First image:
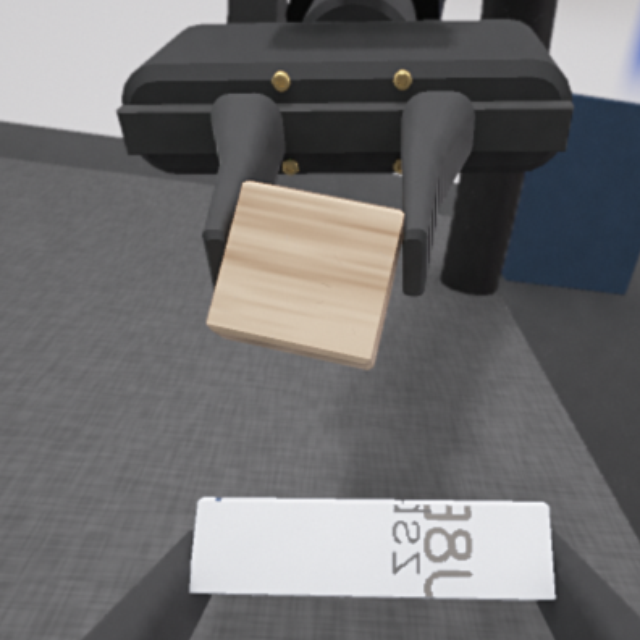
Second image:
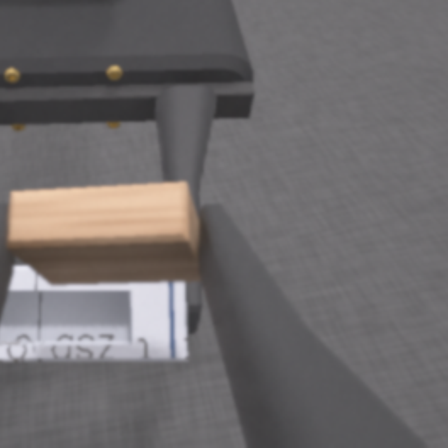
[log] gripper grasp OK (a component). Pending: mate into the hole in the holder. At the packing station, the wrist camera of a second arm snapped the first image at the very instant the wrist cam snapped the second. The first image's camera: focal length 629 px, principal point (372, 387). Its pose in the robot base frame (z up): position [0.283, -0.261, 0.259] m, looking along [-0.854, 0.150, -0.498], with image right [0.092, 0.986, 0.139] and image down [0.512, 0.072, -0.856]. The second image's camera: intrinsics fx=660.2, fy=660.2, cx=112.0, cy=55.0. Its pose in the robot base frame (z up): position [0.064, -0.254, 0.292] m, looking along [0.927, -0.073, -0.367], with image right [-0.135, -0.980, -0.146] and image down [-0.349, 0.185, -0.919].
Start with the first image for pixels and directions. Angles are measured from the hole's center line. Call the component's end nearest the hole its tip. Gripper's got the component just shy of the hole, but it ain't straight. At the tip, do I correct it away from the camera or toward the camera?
Toward
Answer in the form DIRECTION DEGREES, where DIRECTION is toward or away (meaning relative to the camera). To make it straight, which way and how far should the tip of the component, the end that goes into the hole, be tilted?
toward 14.4
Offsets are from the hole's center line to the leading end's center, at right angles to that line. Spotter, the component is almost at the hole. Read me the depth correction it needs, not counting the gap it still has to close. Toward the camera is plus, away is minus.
-10.5 mm
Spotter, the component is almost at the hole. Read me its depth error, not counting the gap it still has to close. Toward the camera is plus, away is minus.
+10.5 mm
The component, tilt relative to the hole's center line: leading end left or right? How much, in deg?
Left, 10.8°
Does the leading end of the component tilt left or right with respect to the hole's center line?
Left
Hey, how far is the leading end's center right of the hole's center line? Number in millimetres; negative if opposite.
-16.1
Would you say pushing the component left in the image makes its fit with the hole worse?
Yes
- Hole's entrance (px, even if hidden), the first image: (368, 509)
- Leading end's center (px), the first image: (291, 350)
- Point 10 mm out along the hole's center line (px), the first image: (369, 458)
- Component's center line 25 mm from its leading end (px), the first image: (321, 226)
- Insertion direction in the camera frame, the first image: [-0.02, 0.94, -0.33]
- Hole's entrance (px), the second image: (62, 317)
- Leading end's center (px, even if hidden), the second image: (127, 260)
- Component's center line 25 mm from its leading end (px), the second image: (100, 222)
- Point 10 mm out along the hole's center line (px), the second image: (59, 319)
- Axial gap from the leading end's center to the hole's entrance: 28.0 mm
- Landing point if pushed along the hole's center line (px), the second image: (123, 263)
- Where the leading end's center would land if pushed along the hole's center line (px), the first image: (281, 497)
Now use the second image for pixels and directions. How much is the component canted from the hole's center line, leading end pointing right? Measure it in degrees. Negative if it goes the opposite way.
+12.3
